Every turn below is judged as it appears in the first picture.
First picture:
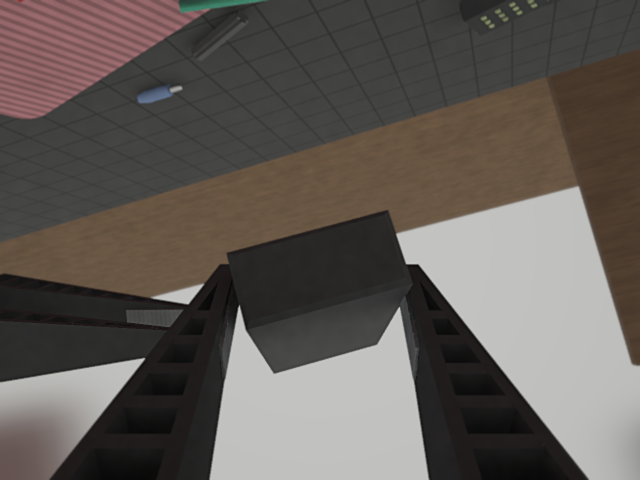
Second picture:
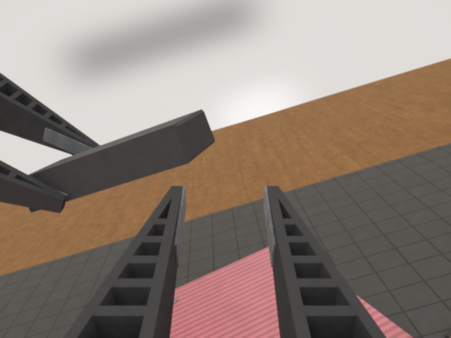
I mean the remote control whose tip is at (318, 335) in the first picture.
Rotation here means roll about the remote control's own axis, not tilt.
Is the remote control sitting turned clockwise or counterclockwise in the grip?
Counterclockwise
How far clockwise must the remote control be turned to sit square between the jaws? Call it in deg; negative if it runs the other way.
+16
